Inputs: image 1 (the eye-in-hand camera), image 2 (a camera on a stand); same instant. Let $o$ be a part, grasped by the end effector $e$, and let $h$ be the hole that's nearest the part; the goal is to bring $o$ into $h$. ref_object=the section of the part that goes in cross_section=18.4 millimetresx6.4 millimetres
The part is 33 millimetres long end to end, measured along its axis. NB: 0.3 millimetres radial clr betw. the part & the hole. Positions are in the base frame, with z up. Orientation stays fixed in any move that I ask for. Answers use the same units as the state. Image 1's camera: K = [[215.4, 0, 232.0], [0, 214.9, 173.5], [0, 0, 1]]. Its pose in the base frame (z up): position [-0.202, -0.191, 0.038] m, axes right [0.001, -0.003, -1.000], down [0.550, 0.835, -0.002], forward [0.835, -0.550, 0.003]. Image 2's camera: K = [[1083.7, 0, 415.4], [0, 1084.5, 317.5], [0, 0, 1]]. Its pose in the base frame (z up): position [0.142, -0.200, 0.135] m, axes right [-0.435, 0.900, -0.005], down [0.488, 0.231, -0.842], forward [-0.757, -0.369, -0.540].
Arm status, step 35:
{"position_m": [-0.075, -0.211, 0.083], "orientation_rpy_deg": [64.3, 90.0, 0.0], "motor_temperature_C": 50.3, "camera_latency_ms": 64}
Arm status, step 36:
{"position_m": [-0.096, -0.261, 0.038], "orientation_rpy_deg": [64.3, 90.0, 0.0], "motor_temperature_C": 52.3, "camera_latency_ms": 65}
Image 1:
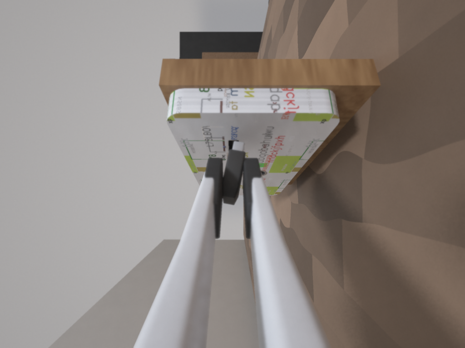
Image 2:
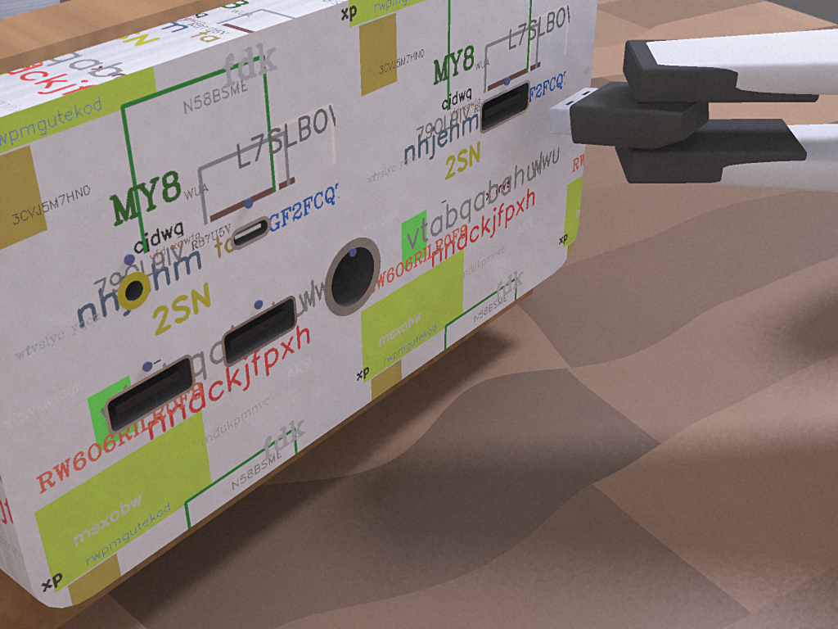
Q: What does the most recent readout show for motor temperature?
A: 52.3 C
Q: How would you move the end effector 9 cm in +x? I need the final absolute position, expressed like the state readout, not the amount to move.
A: [-0.006, -0.261, 0.038]
